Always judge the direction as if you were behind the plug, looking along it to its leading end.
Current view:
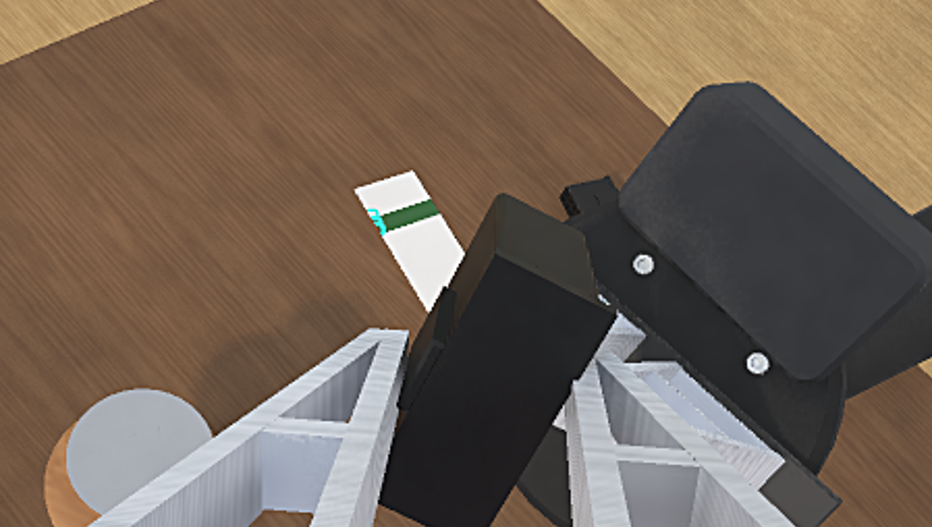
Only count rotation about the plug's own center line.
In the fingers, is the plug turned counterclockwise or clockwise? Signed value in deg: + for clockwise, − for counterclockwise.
24
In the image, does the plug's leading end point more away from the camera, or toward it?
Away
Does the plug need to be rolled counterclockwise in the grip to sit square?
Yes
